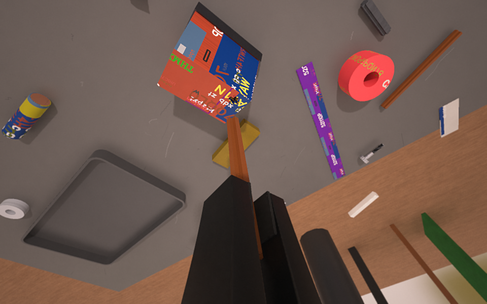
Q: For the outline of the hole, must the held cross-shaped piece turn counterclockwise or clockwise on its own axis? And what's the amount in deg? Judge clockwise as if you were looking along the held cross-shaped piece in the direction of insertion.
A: Can't tell exactly from this view: somewhere between 26.0° clockwise and 6.0° counterclockwise. A closer look or another angle would help.
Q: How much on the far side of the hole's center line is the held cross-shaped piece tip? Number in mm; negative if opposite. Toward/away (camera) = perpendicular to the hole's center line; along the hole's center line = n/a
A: -11.1
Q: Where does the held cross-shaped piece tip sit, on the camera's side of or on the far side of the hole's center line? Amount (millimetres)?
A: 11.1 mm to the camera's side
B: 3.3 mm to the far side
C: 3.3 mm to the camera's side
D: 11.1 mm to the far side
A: A
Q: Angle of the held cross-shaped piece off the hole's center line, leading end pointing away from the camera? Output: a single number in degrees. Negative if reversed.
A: 25.4
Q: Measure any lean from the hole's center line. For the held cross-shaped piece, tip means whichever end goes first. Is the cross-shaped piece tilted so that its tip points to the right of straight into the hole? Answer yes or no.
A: no
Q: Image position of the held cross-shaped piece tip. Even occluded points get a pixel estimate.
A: (232, 121)
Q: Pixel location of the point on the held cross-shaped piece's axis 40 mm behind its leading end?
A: (238, 162)
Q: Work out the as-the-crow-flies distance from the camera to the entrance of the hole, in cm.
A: 15.4 cm
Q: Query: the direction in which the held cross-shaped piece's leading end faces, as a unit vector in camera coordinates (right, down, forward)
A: [-0.10, -0.59, 0.80]
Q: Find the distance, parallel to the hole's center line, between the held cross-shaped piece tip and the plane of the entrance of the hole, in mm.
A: 27.5 mm
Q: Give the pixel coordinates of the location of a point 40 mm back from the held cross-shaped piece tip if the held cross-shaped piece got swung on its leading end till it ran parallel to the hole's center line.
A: (218, 181)
